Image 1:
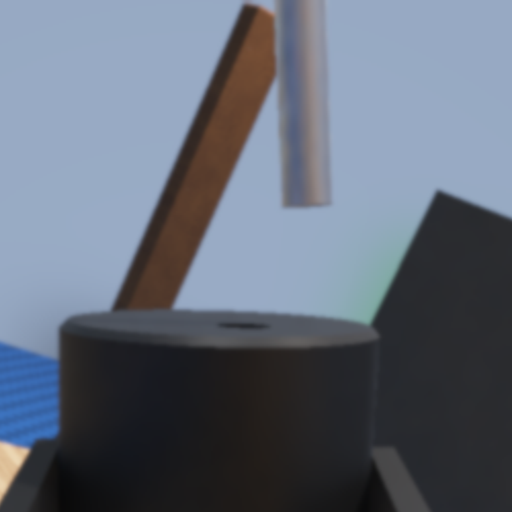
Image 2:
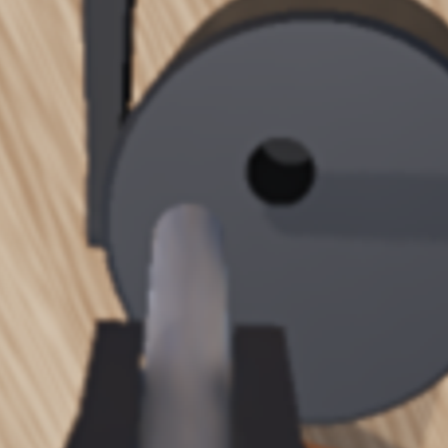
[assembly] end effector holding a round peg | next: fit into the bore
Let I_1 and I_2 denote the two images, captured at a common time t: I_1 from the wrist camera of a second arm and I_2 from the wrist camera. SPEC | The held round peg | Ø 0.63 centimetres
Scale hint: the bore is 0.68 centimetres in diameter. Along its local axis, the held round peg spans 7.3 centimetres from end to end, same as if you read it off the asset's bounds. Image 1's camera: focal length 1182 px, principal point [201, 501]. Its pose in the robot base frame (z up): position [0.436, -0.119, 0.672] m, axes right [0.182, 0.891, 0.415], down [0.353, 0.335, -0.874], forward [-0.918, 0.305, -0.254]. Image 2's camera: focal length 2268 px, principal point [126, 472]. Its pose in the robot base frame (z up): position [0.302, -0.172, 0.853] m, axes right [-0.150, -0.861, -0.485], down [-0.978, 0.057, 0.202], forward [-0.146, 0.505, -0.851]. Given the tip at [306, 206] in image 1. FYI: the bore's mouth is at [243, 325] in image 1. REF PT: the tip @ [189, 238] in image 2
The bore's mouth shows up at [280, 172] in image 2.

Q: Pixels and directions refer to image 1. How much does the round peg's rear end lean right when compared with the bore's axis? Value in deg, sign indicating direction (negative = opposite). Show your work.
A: Tip at [306, 206]
20 mm back along its center line: [301, 35]
If it were straight, that would be at [314, 33]
The difference has a component of 13.4 px left
At about 8.35 px/mm, that's 13.4 / 8.35 = 1.6 mm
Its rear end leans asin(1.6 / 20) = 5° that way, so its tip points right
=> -5
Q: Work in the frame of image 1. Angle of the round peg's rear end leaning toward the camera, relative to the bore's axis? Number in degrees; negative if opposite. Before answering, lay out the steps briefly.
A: If it were straight, the round peg would be seen about 91° from end-on
It's seen about 93° from end-on
Its rear end leans 93 - 91 = 2° away from the camera, so its tip points toward the camera
=> -2
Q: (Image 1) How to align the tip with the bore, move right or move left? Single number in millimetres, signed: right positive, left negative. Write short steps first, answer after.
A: Tip at [306, 206], bore at [243, 325]
Gap along the axis ≈ 14.6 mm
Pushed straight in, it lands at [301, 324]
Its miss has a component of 57.8 px right
Scale that way ≈ 8.02 px/mm
Offset = 57.8 / 8.02 = 7.2 mm
=> -7.2
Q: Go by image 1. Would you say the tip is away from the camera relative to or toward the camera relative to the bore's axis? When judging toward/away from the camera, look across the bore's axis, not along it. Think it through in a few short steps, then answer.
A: Tip at [306, 206], bore at [243, 325]
Gap along the axis ≈ 14.6 mm
Pushed straight in, it lands at [301, 324]
Its miss has a component of 3.0 px away from the camera
Scale that way ≈ 0.7 px/mm
Offset = 3.0 / 0.7 = 4.3 mm
=> Away
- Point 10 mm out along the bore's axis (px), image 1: [246, 242]
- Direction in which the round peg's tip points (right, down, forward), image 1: [0.05, 0.98, 0.18]
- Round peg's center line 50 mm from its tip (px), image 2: [186, 412]
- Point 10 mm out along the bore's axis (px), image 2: [276, 189]
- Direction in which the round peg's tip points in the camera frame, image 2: [0.03, -0.34, 0.94]
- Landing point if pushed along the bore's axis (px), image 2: [201, 209]
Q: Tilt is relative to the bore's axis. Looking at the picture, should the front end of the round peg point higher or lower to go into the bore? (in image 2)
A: lower
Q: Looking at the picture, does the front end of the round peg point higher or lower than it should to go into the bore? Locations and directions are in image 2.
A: higher
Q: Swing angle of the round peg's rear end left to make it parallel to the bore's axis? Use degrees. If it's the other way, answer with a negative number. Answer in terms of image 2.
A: 4
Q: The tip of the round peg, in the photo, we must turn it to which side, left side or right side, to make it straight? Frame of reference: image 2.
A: right
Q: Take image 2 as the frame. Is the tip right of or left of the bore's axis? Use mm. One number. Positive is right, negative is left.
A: -7.6
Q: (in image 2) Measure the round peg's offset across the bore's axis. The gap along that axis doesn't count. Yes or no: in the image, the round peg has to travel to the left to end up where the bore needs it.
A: No
